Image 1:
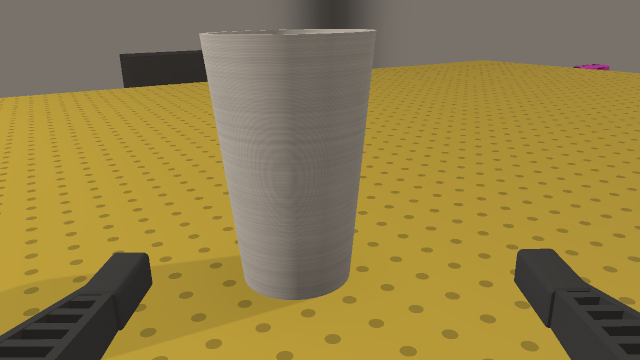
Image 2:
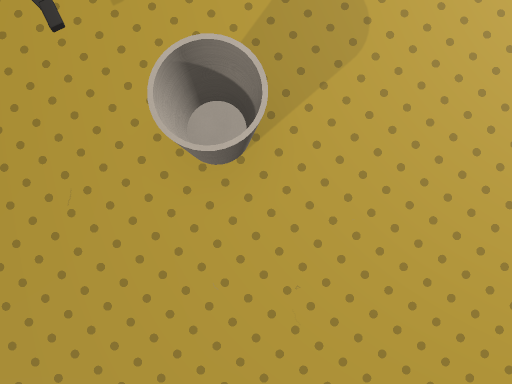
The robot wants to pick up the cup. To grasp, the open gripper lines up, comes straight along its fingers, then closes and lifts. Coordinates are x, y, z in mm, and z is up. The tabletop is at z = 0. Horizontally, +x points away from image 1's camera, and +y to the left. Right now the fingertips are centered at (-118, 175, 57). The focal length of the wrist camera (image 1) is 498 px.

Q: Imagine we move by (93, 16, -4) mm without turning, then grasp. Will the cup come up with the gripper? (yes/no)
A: yes
